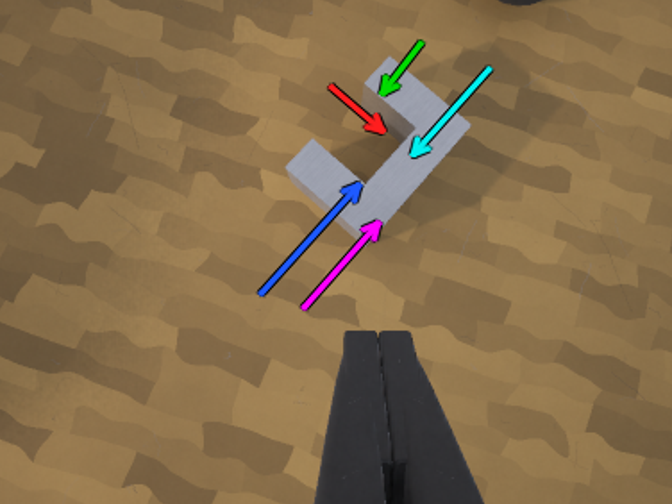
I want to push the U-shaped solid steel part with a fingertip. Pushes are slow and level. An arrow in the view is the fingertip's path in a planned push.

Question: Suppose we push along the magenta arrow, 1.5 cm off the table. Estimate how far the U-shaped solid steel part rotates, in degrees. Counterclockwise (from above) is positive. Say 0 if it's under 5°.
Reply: 14
